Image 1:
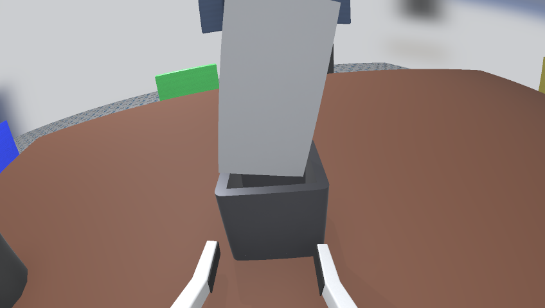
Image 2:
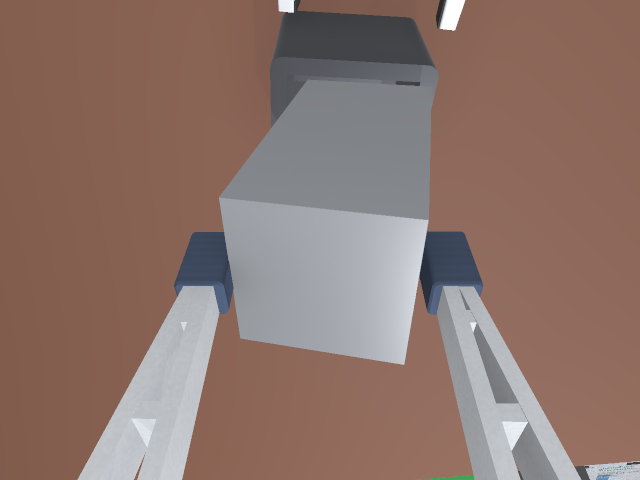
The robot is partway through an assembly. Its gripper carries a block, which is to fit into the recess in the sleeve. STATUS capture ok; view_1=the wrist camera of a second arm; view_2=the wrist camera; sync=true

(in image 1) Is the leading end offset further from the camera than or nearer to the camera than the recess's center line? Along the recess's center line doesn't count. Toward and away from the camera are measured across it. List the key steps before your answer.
Image 1: leading end at (259, 151), recess at (271, 162)
Image 2: leading end at (364, 141), recess at (347, 138)
Let g be the gap along the axis, d the offset away from image 1's camera, and s the offset to the right in image 1
s ≈ -5.9 mm
In image 1 it looks 7.1 mm out along the axis: 0.86 g + 0.51 d + 0.01 s = 7.1
In image 2 it looks 1.7 mm out along the axis: 0.49 g + 0.87 d - 0.08 s = 1.7
Solving: g = 11.2 mm, d = -4.9 mm
=> nearer
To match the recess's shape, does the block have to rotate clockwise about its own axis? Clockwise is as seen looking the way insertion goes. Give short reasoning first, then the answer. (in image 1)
Across its leading end, its midline runs from (222, 149) to (296, 153)
Matched to the recess, that would run from (222, 147) to (296, 154)
So it's rolled about 4° anticlockwise
=> yes
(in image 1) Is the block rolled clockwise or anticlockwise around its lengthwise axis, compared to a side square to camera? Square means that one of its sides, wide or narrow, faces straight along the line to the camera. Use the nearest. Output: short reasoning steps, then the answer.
Across its leading end, its midline runs from (222, 149) to (296, 153)
Square to the camera, that would run from (222, 147) to (296, 155)
So it's rolled about 6° anticlockwise
=> anticlockwise
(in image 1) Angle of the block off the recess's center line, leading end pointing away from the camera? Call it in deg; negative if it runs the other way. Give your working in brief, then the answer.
If it were straight, the block would be seen about 62° from end-on
It's seen about 56° from end-on
Its back end leans 62 - 56 = 6° nearer to the camera, so its leading end points further from the camera
=> 6
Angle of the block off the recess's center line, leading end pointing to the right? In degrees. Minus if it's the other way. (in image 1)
-11
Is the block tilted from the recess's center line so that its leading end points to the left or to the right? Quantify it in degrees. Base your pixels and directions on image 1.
left, 11°
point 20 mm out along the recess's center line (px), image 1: (268, 132)
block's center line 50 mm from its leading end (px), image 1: (269, 65)
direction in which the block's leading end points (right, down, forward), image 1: [-0.12, 0.82, 0.56]
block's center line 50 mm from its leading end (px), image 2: (343, 210)
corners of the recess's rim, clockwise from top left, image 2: (287, 74), (420, 82), (397, 191), (286, 185)
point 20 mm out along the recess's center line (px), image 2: (349, 165)
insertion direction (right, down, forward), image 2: [0.02, -0.68, 0.74]
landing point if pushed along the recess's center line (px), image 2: (363, 126)
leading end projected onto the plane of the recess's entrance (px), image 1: (261, 167)
